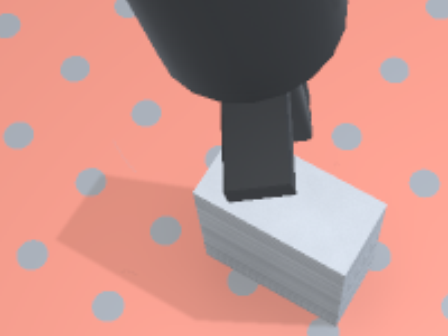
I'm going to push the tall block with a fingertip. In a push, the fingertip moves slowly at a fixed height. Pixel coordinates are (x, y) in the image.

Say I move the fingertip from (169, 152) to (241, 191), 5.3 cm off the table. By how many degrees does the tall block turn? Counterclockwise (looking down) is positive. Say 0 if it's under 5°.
0

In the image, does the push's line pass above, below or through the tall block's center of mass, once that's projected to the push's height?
Through it

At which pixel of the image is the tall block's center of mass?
(289, 231)

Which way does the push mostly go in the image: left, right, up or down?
right
